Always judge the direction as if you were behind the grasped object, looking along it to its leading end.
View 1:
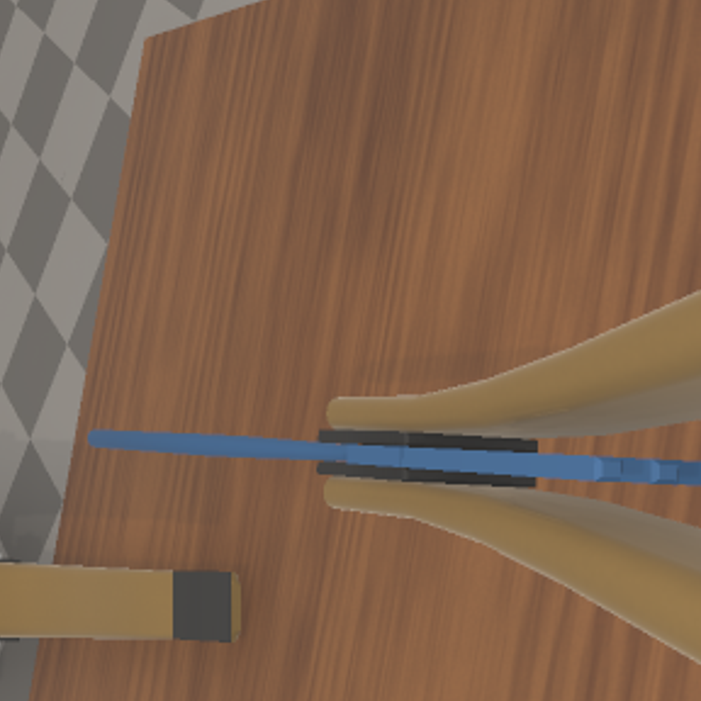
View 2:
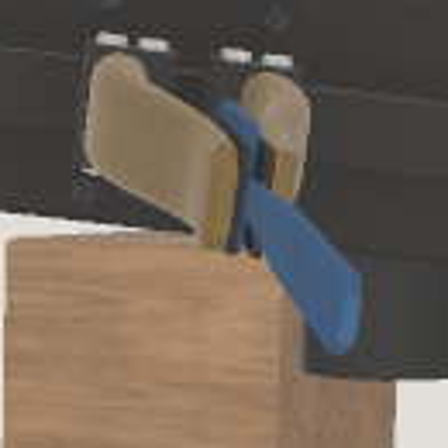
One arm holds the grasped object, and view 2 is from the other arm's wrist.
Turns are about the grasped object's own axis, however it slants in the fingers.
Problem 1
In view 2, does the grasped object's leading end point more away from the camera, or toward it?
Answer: toward
